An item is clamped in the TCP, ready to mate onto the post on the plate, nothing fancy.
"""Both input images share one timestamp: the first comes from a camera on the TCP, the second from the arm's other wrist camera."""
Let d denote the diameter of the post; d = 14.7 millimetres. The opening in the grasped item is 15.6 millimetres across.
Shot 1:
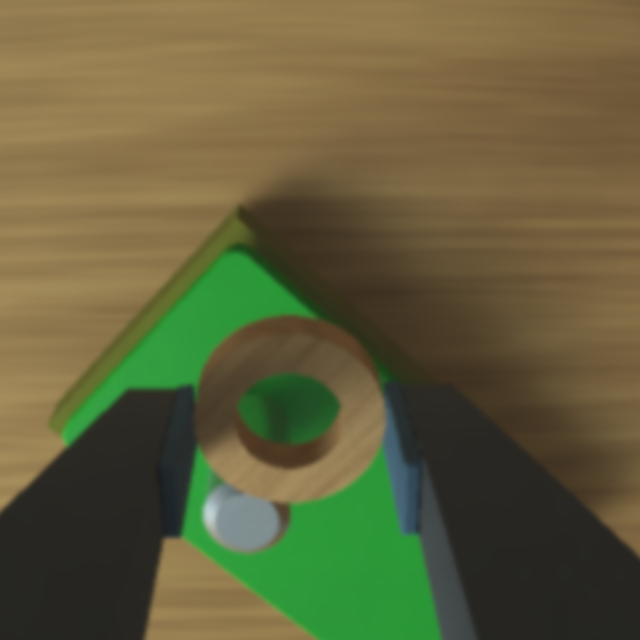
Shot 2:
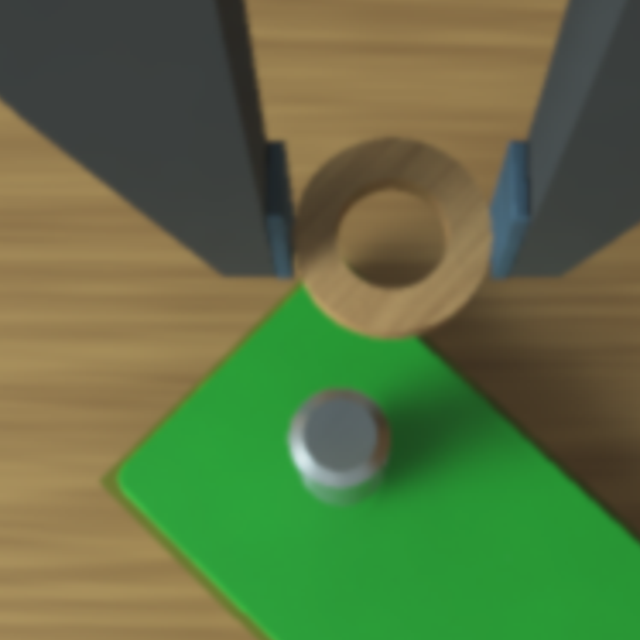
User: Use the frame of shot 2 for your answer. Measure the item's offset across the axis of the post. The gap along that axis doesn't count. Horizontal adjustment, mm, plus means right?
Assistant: -7 mm
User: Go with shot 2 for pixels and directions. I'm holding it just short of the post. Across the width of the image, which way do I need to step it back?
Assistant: To the left.
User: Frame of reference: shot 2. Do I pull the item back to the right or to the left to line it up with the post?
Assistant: left
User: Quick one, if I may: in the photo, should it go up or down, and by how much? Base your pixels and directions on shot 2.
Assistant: Down, 26 mm
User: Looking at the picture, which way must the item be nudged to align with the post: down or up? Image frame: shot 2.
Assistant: Down
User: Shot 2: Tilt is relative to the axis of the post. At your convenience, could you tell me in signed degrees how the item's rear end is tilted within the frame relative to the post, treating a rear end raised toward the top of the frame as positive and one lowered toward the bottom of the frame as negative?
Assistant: -4°
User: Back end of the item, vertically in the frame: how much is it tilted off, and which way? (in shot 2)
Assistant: 4°, down
